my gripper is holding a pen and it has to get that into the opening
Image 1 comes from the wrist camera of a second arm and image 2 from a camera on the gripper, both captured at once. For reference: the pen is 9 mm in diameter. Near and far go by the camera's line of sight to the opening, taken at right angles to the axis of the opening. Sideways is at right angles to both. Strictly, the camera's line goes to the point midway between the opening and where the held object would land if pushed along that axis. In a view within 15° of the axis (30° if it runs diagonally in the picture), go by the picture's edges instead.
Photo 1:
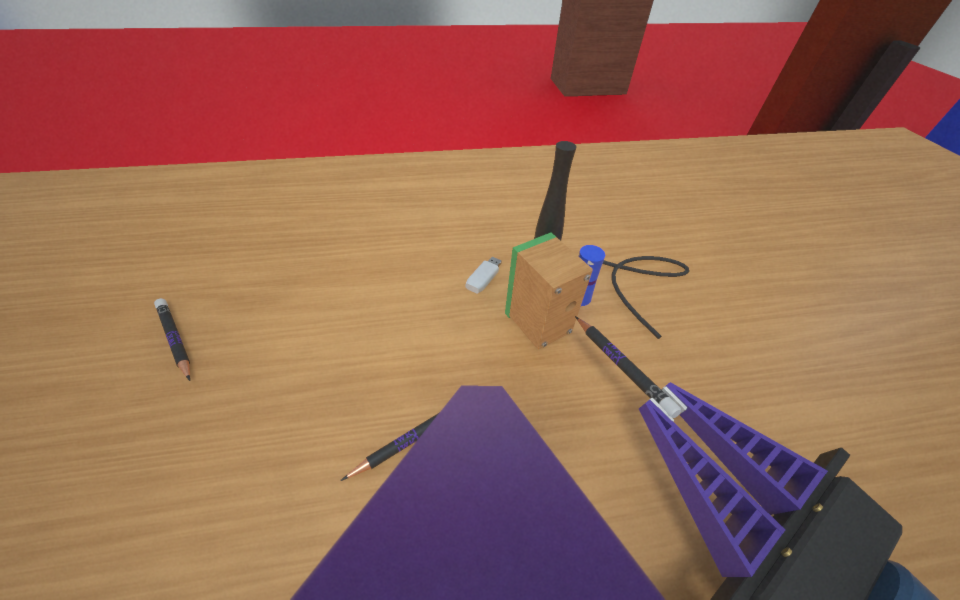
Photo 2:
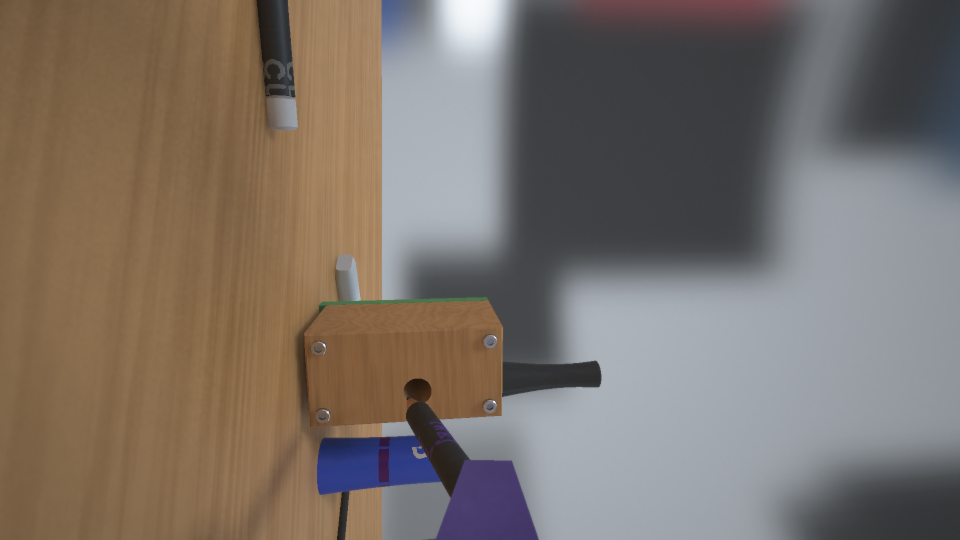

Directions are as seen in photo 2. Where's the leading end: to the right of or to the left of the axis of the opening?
left

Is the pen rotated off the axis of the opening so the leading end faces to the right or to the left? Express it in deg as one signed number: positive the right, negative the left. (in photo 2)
-12

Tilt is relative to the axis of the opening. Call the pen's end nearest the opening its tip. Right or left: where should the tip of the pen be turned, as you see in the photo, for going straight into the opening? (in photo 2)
right

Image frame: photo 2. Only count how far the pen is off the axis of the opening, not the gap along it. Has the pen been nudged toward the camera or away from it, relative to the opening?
Toward it

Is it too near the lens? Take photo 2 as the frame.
Yes

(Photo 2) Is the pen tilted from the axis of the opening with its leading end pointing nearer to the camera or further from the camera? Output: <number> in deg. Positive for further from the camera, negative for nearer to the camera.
9

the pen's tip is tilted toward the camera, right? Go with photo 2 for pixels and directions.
no

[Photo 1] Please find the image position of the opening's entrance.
(570, 306)

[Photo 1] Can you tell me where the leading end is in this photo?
(575, 316)

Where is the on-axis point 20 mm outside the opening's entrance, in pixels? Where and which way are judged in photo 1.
(587, 323)

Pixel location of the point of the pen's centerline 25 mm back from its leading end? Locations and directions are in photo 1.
(594, 334)

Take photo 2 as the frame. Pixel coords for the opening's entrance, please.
(417, 391)

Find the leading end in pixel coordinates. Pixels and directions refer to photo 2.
(407, 398)

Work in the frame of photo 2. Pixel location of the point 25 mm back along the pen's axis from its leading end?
(421, 419)

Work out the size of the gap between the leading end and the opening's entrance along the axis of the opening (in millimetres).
8.0

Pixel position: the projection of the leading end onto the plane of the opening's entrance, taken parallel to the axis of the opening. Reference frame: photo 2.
(408, 389)

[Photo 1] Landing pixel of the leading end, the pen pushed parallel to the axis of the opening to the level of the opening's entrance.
(568, 309)
